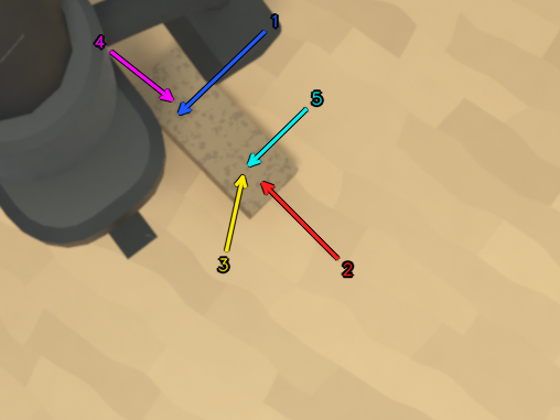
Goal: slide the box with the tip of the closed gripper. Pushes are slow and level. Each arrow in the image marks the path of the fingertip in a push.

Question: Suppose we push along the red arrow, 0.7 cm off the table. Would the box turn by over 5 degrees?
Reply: No
